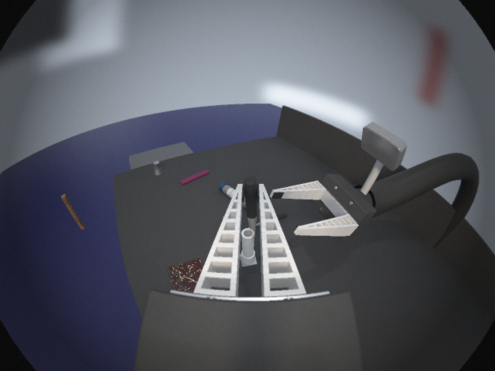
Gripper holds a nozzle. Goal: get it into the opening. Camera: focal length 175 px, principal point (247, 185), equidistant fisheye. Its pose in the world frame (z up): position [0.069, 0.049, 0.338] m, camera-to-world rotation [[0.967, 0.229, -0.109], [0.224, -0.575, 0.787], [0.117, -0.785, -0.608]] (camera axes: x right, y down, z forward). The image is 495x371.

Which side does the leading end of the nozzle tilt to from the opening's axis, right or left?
Right
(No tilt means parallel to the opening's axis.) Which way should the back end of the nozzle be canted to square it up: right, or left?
It should be canted right.
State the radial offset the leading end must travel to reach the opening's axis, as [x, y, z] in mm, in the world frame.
[-9.7, 12.1, -0.5]
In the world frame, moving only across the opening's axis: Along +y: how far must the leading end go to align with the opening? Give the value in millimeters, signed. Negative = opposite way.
+12
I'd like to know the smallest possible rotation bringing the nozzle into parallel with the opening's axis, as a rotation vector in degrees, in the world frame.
[-1, 2, 0]
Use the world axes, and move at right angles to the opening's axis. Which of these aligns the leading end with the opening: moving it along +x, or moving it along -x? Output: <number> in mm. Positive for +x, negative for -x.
-10
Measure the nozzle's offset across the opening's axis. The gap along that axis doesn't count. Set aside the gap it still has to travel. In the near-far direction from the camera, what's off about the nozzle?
It's too near the camera.
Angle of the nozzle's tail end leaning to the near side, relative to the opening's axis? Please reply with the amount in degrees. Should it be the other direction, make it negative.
+0.1
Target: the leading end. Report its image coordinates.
(253, 242)
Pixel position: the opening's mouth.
(247, 233)
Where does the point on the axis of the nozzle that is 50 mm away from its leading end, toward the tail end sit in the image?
(252, 216)
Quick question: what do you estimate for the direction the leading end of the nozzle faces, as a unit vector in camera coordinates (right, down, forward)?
[0.05, 0.77, 0.63]
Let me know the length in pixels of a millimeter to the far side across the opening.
0.6
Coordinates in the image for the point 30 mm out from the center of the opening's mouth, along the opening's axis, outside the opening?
(247, 218)
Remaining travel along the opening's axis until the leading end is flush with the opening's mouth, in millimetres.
0 mm
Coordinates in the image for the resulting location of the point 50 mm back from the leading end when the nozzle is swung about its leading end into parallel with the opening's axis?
(254, 216)
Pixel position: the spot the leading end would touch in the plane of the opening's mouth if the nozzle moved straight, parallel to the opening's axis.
(253, 242)
